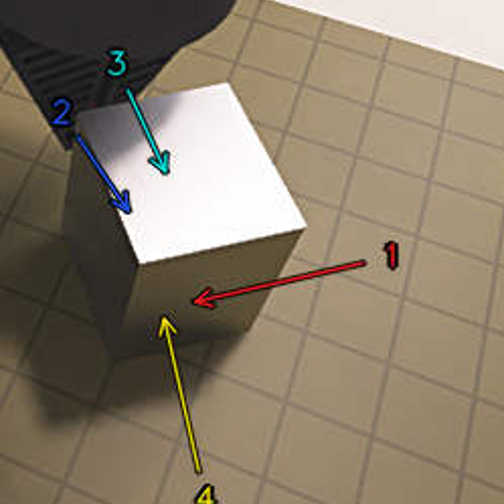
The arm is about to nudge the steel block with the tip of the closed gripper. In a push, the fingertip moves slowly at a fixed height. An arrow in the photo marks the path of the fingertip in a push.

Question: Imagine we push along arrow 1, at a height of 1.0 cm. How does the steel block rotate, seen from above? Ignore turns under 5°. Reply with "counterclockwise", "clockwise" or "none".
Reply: clockwise
